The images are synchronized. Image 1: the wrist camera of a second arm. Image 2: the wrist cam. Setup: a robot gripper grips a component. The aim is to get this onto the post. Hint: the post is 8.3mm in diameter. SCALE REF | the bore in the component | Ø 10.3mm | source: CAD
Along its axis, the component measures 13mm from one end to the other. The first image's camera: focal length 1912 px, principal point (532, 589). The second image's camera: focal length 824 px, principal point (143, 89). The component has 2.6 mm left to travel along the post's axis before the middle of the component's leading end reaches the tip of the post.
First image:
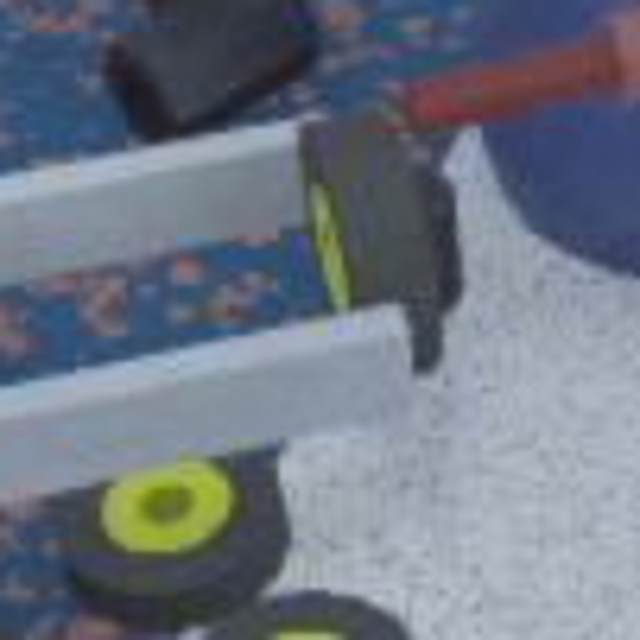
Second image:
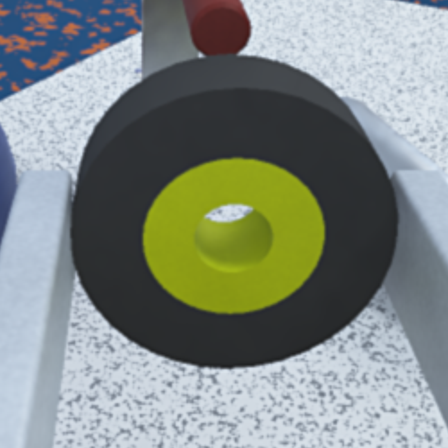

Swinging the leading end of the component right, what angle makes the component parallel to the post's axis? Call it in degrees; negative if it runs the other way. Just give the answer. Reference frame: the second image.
-1
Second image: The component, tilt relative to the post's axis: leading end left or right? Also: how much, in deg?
right, 1°
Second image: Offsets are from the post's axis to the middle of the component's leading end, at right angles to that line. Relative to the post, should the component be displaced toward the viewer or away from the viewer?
Toward the viewer
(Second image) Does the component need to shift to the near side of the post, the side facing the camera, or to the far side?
near
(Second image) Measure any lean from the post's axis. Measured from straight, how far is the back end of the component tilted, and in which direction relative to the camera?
2°, toward the camera
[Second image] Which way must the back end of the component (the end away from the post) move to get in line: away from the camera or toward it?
Away from the camera
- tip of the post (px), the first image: (407, 112)
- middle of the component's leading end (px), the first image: (407, 241)
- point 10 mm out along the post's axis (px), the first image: (343, 128)
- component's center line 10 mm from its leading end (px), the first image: (346, 254)
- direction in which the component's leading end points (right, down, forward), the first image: [0.95, -0.24, 0.18]
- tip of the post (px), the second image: (221, 32)
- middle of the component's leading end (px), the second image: (224, 191)
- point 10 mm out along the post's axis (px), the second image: (231, 61)
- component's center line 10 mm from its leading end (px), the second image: (231, 228)
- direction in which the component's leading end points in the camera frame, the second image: [0.00, -0.39, 0.92]
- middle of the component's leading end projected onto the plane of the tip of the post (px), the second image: (222, 181)
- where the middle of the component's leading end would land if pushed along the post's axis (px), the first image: (423, 237)
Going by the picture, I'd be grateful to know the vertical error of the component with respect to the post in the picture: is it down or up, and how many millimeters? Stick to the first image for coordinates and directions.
Down, 19.0 mm
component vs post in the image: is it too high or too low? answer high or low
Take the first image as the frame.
low
